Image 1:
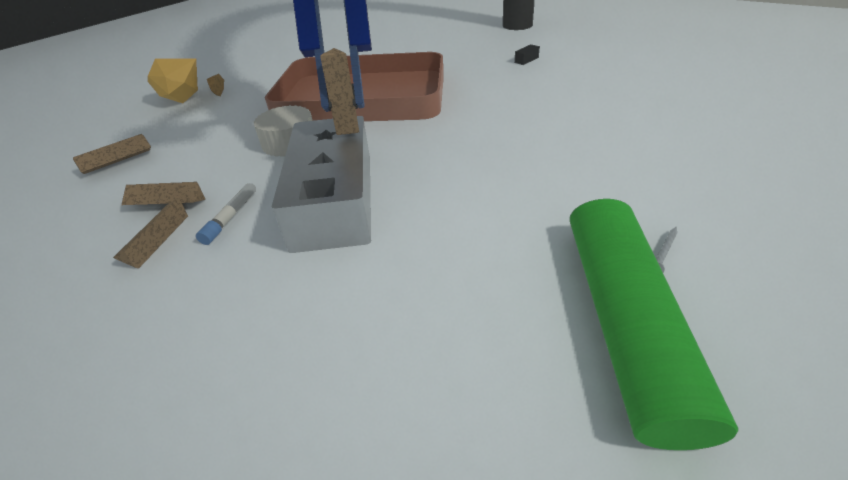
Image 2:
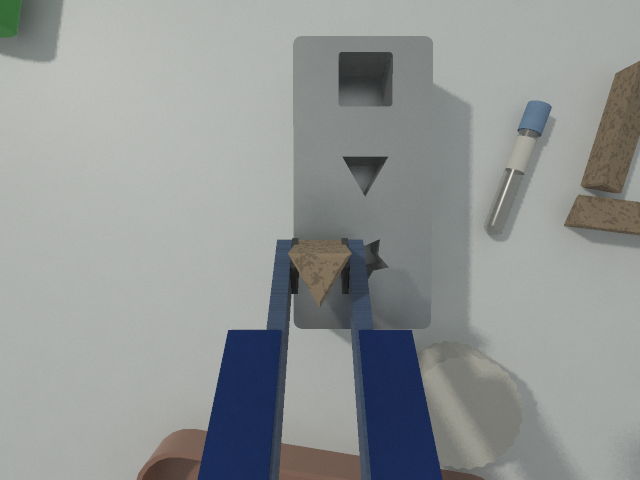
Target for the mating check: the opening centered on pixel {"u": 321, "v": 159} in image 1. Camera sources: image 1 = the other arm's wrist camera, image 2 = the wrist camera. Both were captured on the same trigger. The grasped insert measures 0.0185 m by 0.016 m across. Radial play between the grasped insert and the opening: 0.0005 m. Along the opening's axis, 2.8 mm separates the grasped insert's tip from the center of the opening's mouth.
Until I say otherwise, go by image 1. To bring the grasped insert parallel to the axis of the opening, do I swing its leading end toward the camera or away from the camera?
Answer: away

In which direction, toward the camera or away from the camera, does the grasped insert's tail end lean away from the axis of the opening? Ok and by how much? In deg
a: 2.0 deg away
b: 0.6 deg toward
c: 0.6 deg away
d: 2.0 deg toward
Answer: a

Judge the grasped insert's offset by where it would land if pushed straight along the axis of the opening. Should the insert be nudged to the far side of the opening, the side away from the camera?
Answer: No
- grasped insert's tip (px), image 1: [348, 131]
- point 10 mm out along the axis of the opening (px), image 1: [318, 147]
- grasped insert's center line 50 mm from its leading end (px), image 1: [336, 68]
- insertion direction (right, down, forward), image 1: [0.06, 0.75, 0.65]
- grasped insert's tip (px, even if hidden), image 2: [320, 252]
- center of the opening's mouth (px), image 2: [365, 169]
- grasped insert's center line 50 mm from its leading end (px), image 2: [319, 266]
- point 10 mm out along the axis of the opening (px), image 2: [367, 166]
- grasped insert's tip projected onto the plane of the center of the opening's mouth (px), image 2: [320, 251]
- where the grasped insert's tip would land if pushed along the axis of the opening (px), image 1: [349, 134]
